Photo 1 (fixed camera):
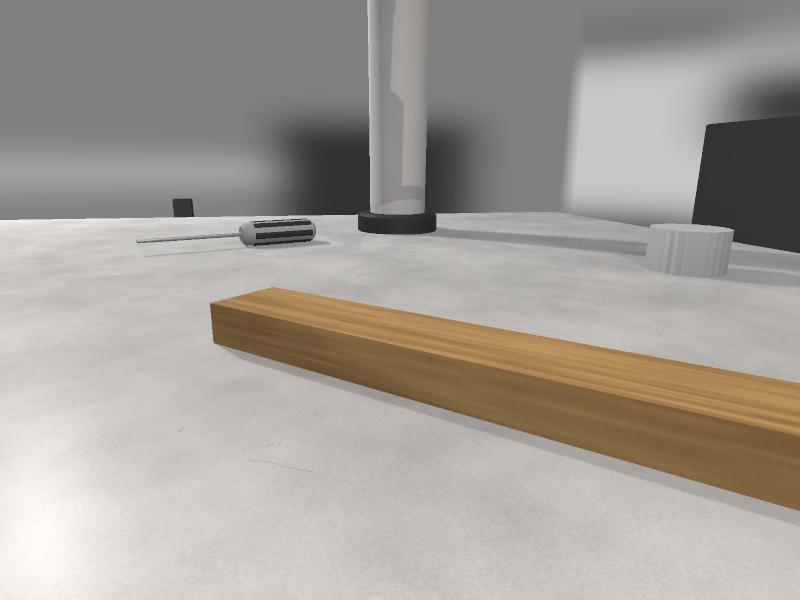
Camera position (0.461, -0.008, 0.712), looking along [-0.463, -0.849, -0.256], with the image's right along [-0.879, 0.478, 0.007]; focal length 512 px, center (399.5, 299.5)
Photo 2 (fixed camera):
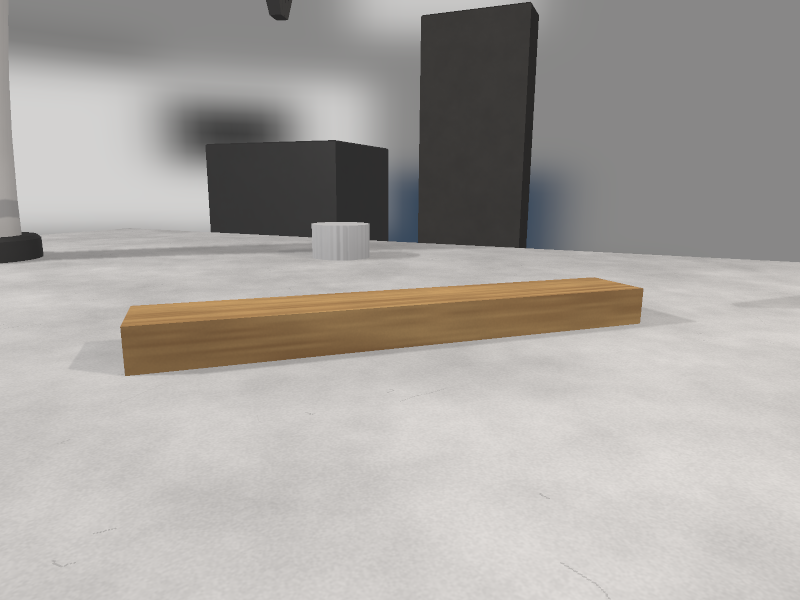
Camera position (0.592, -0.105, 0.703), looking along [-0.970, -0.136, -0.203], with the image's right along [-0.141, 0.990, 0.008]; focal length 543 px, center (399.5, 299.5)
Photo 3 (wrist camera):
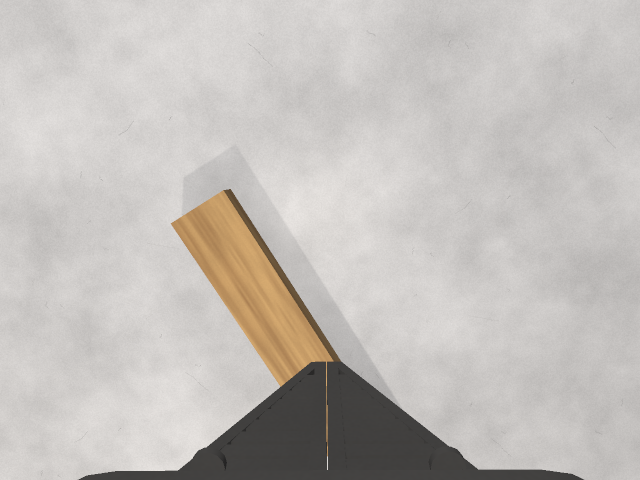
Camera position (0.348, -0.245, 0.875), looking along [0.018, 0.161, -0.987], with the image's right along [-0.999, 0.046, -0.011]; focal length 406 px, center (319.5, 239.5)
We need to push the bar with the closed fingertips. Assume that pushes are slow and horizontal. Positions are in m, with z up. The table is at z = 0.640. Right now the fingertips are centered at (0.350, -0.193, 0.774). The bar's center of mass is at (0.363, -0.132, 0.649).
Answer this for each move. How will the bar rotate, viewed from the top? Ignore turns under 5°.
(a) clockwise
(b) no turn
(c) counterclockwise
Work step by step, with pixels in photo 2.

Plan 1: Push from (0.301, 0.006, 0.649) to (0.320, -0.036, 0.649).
Center of mass: (412, 315)
Path: (693, 297) to (617, 302)
The line of the push goes through the center of mass.
That leaves almost no lever to turn it.
Answer: b
